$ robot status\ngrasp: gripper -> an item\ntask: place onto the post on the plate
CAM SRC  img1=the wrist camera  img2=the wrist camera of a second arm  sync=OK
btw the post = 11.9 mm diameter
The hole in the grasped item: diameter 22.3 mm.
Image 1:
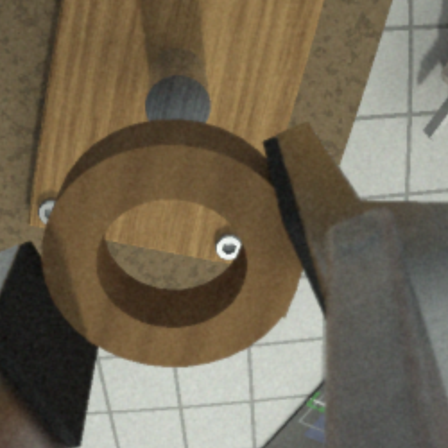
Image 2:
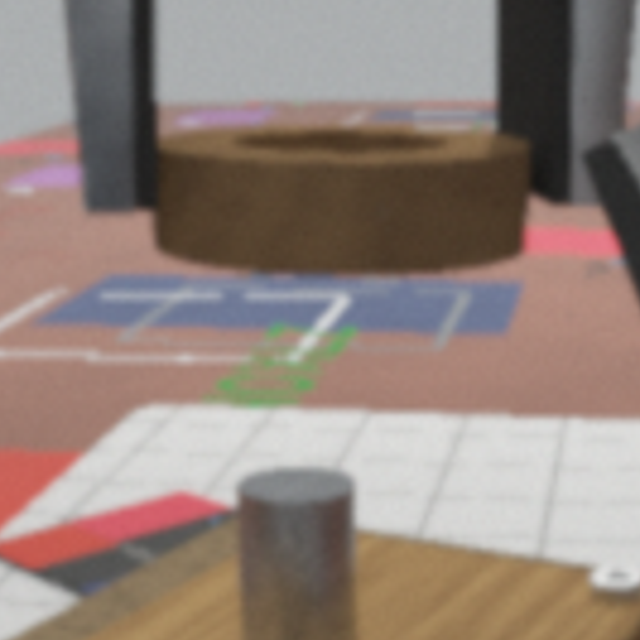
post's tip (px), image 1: [177, 106]
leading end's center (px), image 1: [173, 231]
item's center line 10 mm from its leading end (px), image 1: [171, 265]
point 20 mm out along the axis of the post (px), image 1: [178, 147]
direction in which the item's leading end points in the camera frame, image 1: [0.02, -0.47, 0.88]
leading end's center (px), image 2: [339, 243]
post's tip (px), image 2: [296, 483]
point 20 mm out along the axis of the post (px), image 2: [292, 284]
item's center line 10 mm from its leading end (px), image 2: [340, 147]
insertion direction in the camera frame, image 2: [0.03, 0.97, 0.25]
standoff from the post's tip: 22 mm
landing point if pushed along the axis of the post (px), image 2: [342, 446]
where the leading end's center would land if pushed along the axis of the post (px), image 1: [173, 176]
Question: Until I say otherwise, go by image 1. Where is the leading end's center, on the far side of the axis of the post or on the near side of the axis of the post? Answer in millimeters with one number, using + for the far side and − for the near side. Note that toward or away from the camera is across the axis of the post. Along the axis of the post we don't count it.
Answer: 14
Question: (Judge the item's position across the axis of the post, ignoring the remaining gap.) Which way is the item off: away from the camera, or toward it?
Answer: away
